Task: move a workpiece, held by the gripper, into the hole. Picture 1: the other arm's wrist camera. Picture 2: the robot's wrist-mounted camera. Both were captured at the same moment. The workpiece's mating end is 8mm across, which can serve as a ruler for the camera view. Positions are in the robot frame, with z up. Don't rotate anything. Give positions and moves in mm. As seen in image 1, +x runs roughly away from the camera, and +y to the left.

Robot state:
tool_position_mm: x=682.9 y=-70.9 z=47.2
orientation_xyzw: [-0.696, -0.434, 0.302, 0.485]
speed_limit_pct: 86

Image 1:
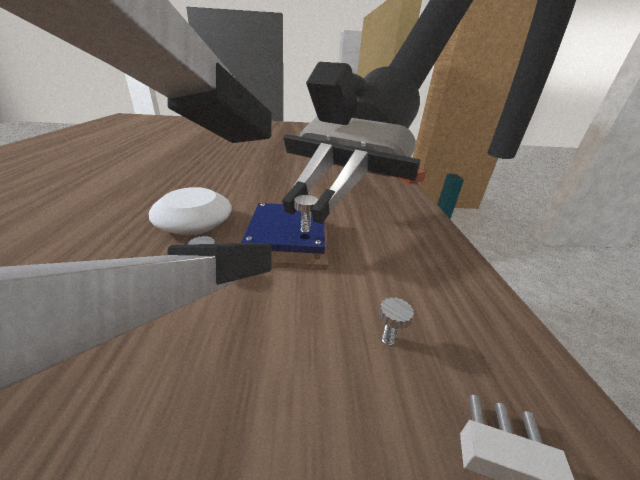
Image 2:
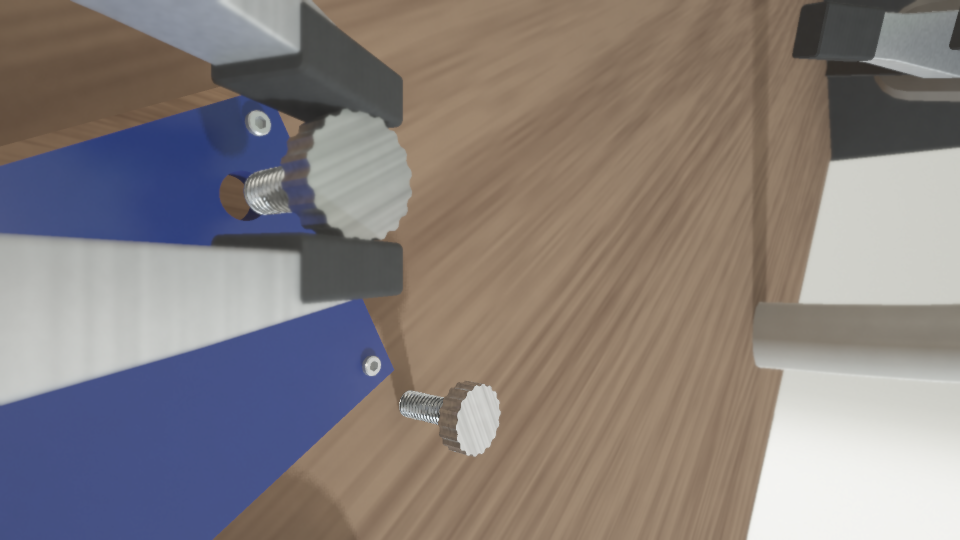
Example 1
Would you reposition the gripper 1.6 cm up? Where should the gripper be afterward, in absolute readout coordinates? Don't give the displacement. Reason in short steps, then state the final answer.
Now at x=682.9 y=-70.9 z=47.2
Move by x=0.0 y=0.0 z=16.0
x: 682.9 + 0.0 = 682.9
y: -70.9 + 0.0 = -70.9
z: 47.2 + 16.0 = 63.2
=> x=682.9 y=-70.9 z=63.2
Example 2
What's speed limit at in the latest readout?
86%
